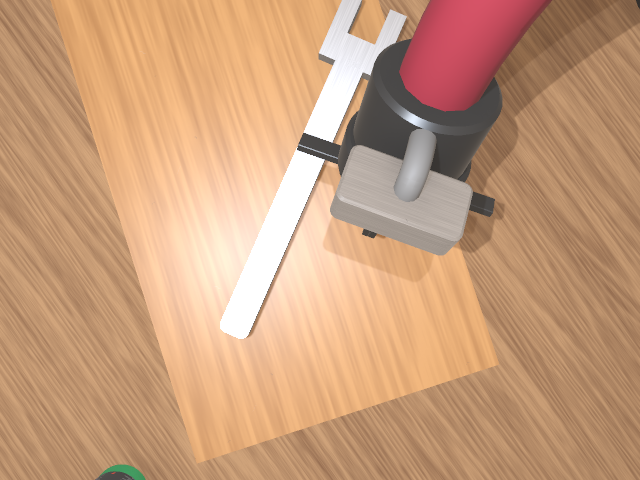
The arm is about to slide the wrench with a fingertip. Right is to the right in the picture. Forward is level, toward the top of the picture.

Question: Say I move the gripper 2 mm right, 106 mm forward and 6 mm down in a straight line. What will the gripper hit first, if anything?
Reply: Nothing
